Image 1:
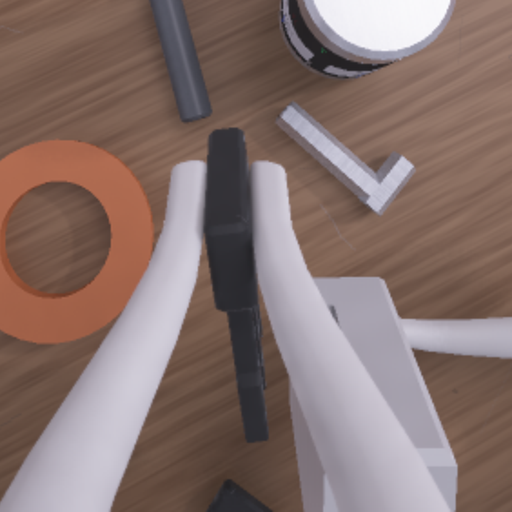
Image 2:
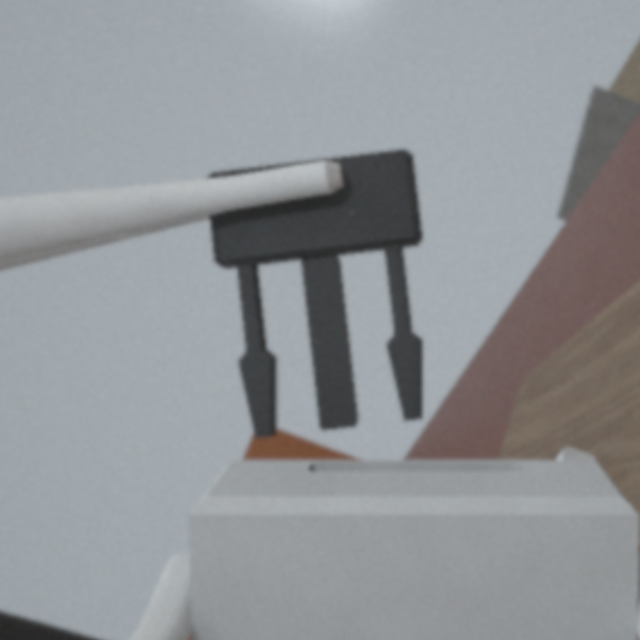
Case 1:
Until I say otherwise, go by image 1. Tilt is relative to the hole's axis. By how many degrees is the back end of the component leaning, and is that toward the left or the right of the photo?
7°, toward the left.

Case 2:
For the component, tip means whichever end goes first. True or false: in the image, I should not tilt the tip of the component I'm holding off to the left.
False

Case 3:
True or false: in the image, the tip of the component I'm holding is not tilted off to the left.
True

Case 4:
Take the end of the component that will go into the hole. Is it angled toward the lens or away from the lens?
Away from the lens

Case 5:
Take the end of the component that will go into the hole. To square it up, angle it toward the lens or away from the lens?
Toward the lens

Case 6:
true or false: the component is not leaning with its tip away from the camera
false

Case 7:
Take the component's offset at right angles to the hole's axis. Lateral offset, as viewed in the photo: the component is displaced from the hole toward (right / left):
Left

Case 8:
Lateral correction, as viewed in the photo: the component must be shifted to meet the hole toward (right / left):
Right

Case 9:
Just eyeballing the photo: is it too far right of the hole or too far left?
It's too far left.

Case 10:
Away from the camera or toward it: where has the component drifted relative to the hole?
Toward it
